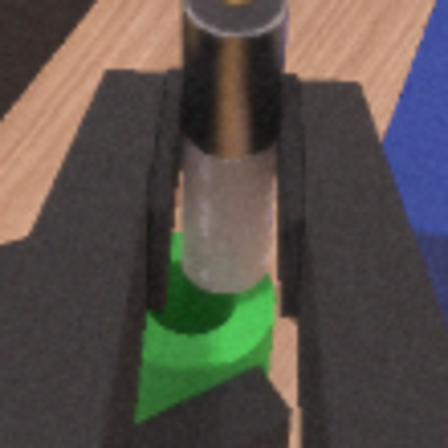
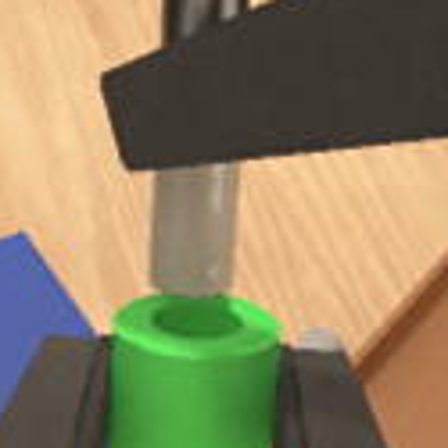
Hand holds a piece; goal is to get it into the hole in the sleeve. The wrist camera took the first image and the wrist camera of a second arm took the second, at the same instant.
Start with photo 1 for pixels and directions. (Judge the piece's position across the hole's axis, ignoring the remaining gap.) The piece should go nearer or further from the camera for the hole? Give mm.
Nearer, 3.7 mm.

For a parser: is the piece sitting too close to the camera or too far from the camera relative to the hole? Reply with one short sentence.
It is too far from the camera.

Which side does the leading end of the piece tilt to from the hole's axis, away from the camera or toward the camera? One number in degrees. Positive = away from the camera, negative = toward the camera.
0

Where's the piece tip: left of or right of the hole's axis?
right

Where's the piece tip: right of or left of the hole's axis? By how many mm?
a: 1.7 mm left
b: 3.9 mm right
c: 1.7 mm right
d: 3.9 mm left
b
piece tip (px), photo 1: [224, 259]
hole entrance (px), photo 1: [190, 296]
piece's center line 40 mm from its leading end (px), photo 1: [234, 24]
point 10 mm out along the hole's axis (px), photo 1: [191, 247]
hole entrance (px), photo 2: [197, 320]
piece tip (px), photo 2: [190, 283]
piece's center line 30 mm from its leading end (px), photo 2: [203, 45]
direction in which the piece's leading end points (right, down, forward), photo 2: [-0.06, 0.97, 0.23]
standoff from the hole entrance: 2.7 mm
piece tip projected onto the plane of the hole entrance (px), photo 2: [189, 303]
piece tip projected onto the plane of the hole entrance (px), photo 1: [224, 272]
